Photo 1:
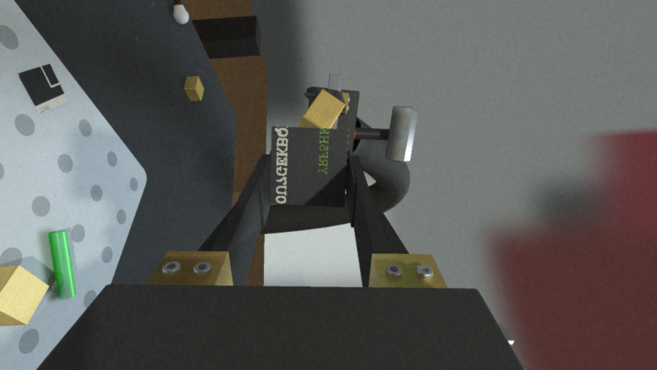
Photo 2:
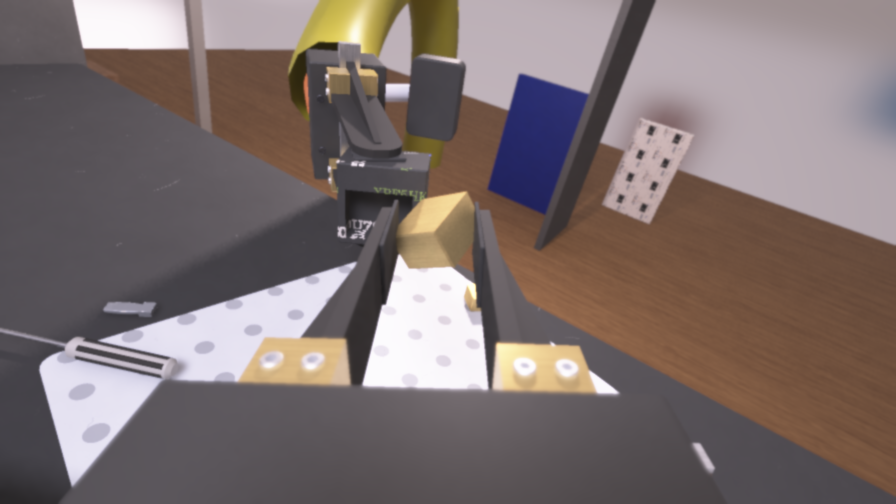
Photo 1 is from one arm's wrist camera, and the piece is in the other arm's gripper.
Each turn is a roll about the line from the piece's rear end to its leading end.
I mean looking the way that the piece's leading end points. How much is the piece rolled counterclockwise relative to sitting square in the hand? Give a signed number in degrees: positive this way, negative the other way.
30

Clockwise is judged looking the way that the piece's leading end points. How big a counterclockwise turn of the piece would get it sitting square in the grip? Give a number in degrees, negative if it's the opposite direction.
-30
